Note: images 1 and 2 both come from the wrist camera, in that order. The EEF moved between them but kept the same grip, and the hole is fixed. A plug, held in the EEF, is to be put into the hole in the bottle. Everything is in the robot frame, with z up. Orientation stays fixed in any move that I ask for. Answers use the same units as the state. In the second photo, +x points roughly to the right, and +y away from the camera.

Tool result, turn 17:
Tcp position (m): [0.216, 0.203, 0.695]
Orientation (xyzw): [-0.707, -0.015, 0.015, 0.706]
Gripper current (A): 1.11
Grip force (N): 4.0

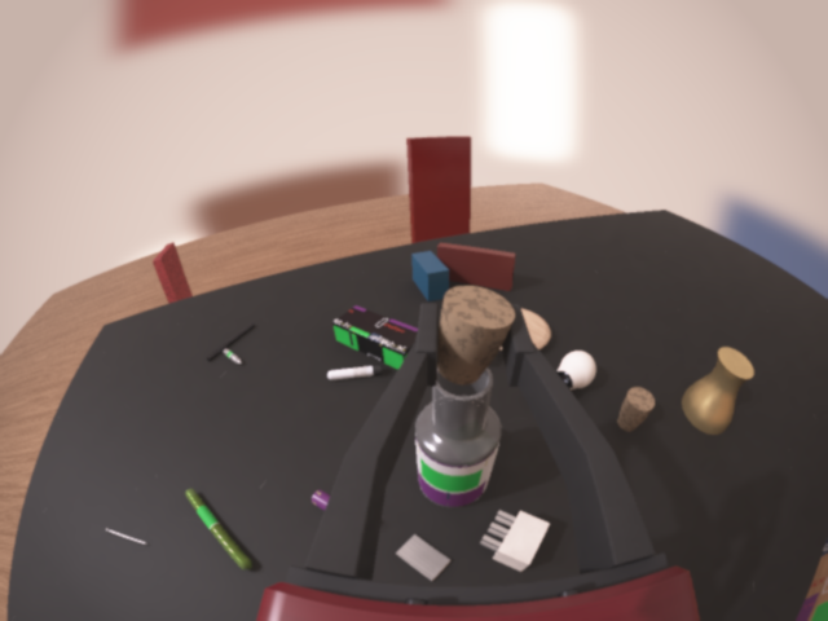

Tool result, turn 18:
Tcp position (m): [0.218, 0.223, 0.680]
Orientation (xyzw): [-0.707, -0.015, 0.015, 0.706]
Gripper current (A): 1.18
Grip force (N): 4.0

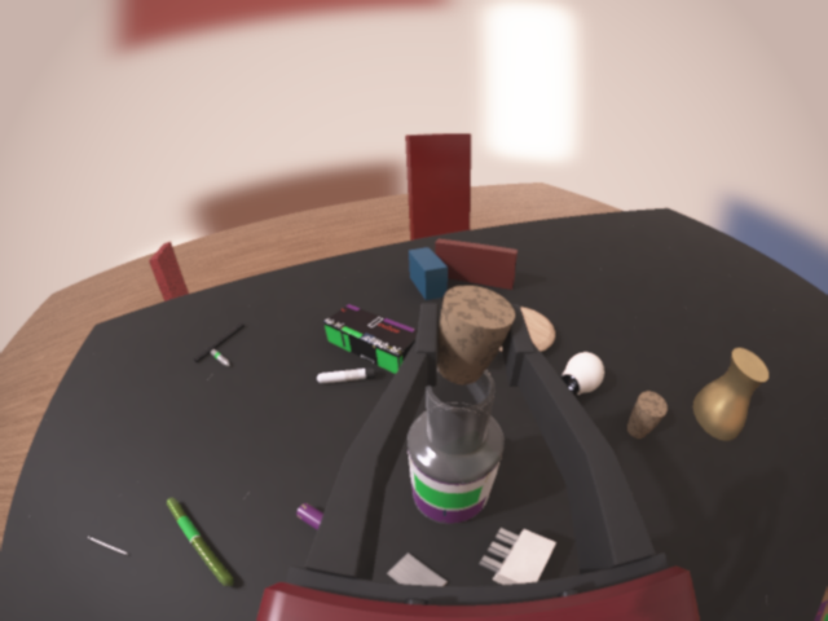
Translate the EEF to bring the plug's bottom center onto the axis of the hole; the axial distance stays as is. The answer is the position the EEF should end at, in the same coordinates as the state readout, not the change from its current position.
[0.219, 0.218, 0.680]
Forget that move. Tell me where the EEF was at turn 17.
[0.216, 0.203, 0.695]
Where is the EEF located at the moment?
[0.218, 0.223, 0.680]
